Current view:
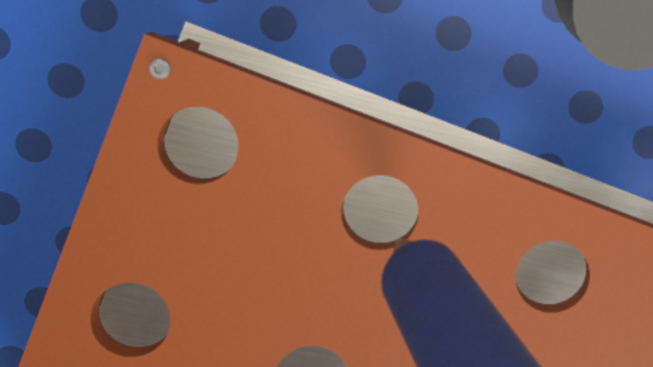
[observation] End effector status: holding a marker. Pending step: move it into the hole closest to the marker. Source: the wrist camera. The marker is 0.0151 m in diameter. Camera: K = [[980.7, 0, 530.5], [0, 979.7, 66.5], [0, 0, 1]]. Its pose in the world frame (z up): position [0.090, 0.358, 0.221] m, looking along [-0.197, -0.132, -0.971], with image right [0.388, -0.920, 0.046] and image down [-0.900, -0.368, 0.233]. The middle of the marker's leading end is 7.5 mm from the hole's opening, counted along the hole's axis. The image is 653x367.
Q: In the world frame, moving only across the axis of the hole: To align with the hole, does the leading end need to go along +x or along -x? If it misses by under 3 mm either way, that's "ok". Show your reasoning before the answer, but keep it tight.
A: Move right ≈ -5.0 mm, along [0.20, -0.98, -0.03]
Move farther from the camera ≈ -3.3 mm, along [-0.97, -0.21, 0.12]
x: -5.0 × 0.2 + -3.3 × -0.97 = 2.2 mm
Answer: ok

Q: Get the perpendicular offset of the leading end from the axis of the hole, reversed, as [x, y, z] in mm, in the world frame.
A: [2.2, 5.6, -0.3]

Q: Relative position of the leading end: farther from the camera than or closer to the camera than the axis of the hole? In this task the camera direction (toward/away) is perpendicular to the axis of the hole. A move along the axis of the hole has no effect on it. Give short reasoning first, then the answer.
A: Leading end at [399, 241], hole at [379, 213]
Gap along the axis ≈ 7.5 mm
Pushed straight in, it lands at [400, 231]
Its miss has a component of 15.1 px farther from the camera
Scale that way ≈ 4.53 px/mm
Offset = 15.1 / 4.53 = 3.3 mm
Answer: Farther

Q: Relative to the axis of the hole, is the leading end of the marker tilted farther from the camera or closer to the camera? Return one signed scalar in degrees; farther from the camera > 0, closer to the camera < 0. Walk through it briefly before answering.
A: Leading end at [399, 241]
50 mm back along its center line: [452, 329]
If it were straight, that would be at [386, 336]
The difference has a component of 13.1 px closer to the camera
At about 6.08 px/mm, that's 13.1 / 6.08 = 2.2 mm
Its tail end leans asin(2.2 / 50) = 3° that way, so its leading end points farther from the camera
Answer: 3

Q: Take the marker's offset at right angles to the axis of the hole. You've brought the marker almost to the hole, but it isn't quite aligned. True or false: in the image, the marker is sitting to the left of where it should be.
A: False

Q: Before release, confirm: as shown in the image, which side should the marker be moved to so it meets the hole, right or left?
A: Left

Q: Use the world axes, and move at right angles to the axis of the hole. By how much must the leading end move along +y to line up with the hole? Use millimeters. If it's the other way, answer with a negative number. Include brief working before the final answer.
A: Move right ≈ -5.0 mm, along [0.20, -0.98, -0.03]
Move farther from the camera ≈ -3.3 mm, along [-0.97, -0.21, 0.12]
y: -5.0 × -0.98 + -3.3 × -0.21 = 5.6 mm
Answer: 5.6

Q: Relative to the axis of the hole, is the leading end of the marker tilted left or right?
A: Left
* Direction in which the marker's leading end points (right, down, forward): [-0.30, -0.11, 0.95]
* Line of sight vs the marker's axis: 19°
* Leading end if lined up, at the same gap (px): [377, 222]
